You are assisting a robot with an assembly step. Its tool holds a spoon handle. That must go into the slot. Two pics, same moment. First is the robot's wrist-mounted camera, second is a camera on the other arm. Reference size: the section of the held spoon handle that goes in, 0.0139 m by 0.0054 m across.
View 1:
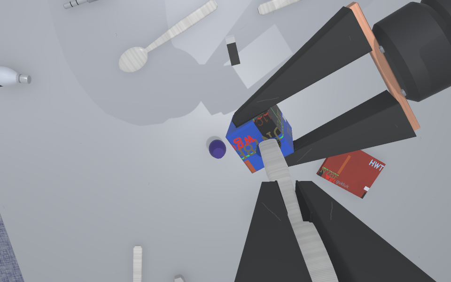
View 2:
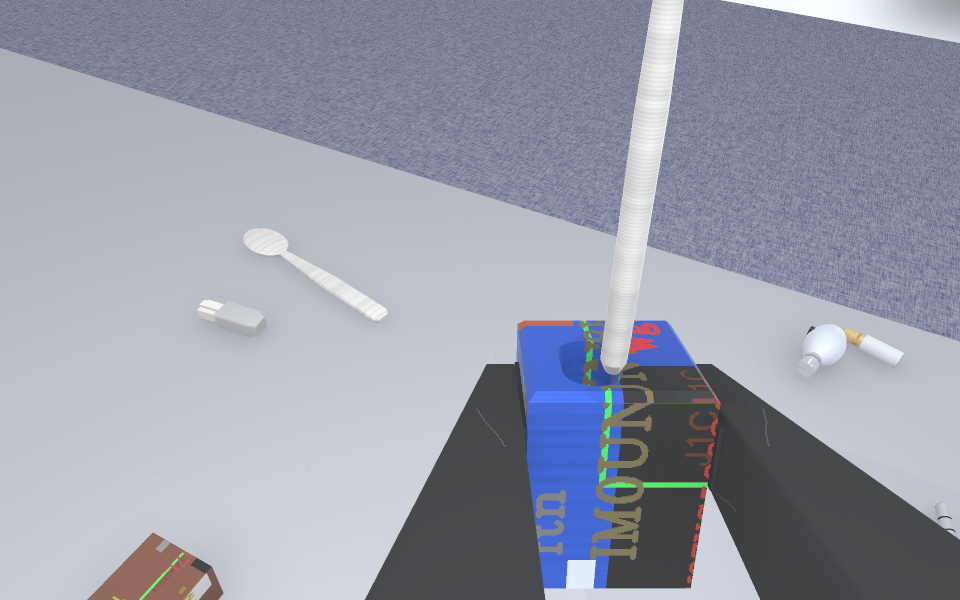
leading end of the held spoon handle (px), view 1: (267, 141)
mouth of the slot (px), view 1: (268, 147)
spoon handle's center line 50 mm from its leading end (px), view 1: (276, 169)
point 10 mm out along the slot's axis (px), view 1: (267, 153)
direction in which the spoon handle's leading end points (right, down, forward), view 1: [0.01, -0.34, 0.94]
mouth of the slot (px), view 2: (589, 361)
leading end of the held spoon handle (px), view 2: (613, 362)
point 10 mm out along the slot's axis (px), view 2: (592, 319)
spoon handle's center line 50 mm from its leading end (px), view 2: (648, 134)
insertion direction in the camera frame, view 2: [0.00, 0.92, 0.39]
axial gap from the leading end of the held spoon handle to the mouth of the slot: 0.9 mm
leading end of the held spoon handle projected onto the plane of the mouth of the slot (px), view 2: (613, 366)
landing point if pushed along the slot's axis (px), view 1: (267, 141)
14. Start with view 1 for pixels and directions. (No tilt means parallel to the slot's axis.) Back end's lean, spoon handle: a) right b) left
a
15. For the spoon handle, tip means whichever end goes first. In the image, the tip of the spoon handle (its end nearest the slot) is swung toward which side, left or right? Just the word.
left
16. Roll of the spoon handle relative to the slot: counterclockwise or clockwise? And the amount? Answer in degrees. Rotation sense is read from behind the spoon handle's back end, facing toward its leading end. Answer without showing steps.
clockwise, 17°
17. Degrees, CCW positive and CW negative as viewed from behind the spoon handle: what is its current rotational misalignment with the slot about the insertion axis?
-17°
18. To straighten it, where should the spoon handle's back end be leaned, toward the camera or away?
It should be leaned away from the camera.
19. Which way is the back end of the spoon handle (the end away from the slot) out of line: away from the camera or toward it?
Toward it
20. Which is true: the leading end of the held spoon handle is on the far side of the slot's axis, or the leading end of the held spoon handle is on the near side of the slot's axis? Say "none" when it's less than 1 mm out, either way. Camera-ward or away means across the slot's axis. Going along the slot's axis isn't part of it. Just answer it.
near side
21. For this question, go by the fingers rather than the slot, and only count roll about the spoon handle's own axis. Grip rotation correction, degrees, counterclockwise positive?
-17°
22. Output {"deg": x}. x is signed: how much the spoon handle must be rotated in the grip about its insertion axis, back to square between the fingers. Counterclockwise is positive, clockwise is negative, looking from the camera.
{"deg": -17}
